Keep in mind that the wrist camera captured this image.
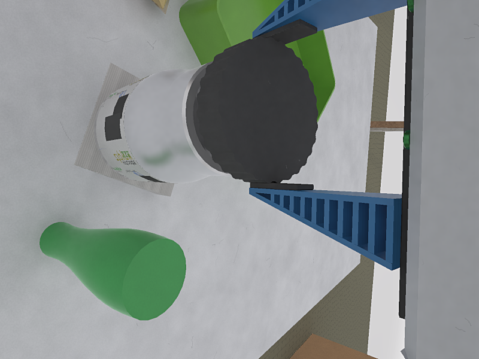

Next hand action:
It's lined up and straight, so push it straight on.

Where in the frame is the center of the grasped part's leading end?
(252, 115)

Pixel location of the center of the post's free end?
(232, 118)

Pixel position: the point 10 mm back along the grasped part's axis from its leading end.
(268, 112)

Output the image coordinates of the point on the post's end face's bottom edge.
(241, 172)

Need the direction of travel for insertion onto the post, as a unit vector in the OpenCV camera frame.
[-0.66, -0.02, 0.75]

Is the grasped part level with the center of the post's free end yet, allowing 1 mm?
No

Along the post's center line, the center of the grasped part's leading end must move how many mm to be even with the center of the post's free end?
13.4 mm

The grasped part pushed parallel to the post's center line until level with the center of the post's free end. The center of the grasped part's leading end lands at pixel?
(232, 118)

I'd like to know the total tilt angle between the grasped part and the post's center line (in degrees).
0°
